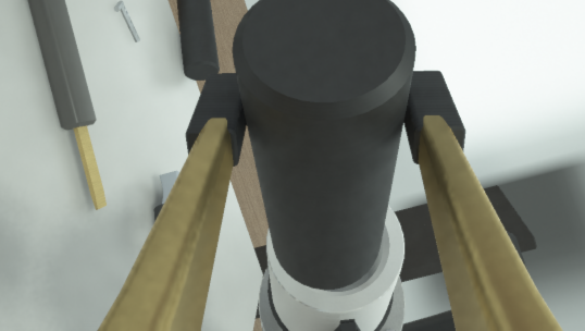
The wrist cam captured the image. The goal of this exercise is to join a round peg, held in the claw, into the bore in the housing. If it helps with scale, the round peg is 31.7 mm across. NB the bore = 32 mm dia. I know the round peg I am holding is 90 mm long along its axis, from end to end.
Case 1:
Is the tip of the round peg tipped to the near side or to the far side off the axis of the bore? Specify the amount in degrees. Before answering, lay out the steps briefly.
If it were straight, the round peg would be seen about 23° from end-on
It's seen about 22° from end-on
Its tail end leans 23 - 22 = 1° to the near side, so its tip points to the far side
So: Far side, 1°

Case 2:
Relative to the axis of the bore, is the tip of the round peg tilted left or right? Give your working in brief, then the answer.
Tip at (326, 236)
50 mm back along its center line: (325, 151)
If it were straight, that would be at (333, 145)
The difference has a component of 7.6 px left
At about 4.45 px/mm, that's 7.6 / 4.45 = 1.7 mm
Its tail end leans asin(1.7 / 50) = 2° that way, so its tip points right
So: Right

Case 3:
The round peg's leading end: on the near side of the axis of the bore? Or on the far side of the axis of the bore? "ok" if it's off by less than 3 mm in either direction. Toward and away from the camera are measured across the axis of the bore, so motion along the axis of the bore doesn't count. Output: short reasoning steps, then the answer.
Tip at (326, 236), bore at (335, 241)
Gap along the axis ≈ 22.5 mm
Pushed straight in, it lands at (324, 265)
Its miss has a component of 25.4 px to the near side
Scale that way ≈ 2.97 px/mm
Offset = 25.4 / 2.97 = 8.6 mm
So: Near side
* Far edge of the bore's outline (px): (339, 197)
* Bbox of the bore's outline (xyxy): [287, 197, 383, 289]
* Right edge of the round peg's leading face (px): (373, 241)
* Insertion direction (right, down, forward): [-0.02, 0.63, 0.78]
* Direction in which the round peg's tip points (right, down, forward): [0.02, 0.61, 0.80]
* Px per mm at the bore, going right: 3.0
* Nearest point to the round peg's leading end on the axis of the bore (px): (338, 210)
